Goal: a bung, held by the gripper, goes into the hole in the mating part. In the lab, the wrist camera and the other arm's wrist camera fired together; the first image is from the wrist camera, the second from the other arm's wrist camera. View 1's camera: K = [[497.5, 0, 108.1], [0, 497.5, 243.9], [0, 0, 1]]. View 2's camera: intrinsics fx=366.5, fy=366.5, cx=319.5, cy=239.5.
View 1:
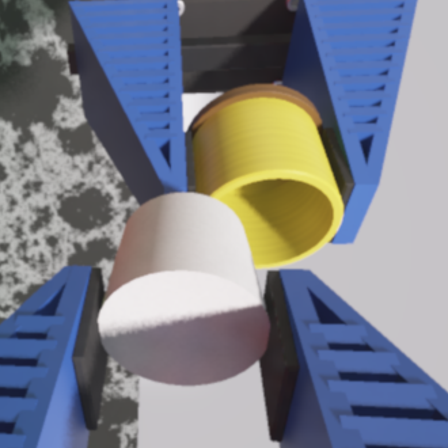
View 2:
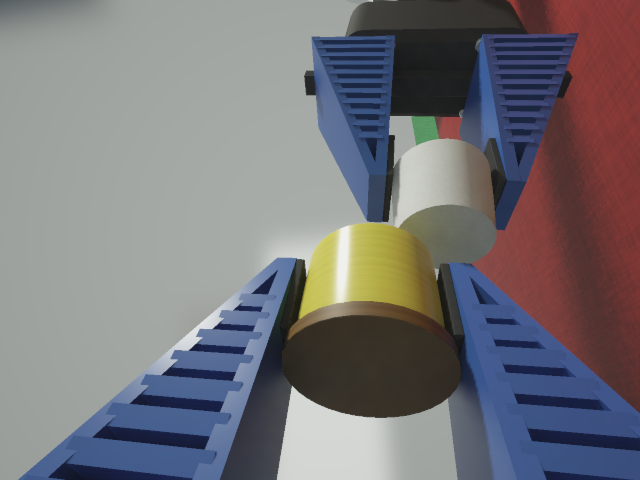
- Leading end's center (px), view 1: (182, 243)
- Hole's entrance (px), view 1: (266, 225)
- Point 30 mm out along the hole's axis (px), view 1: (293, 355)
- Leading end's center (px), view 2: (444, 239)
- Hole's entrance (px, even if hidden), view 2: (370, 271)
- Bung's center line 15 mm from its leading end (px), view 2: (440, 198)
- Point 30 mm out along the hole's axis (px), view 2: (372, 204)
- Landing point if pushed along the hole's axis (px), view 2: (449, 262)
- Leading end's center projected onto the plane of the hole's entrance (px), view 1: (181, 213)
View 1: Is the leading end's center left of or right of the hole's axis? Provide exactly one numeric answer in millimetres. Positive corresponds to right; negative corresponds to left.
-16.7
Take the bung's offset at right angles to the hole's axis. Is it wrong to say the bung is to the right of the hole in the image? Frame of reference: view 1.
Yes
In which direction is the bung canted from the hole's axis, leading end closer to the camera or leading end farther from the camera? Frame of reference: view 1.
Farther
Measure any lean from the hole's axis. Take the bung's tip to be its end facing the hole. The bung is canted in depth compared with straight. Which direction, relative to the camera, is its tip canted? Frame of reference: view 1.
Away from the camera
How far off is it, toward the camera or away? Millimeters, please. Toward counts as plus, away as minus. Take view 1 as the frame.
+7.0 mm
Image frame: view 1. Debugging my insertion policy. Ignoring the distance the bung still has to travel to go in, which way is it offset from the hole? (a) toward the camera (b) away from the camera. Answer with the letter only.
a
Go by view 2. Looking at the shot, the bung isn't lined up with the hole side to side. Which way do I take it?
Left
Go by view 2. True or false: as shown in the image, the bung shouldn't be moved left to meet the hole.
False
